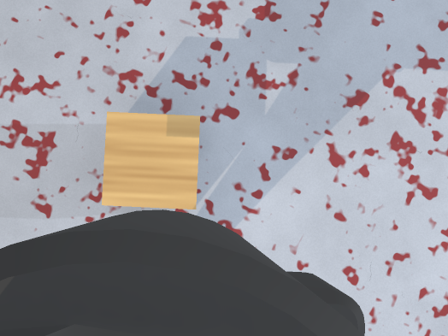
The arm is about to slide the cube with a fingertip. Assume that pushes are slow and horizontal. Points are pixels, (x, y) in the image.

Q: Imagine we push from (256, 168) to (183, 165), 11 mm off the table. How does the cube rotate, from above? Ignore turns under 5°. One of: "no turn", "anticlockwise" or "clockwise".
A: no turn
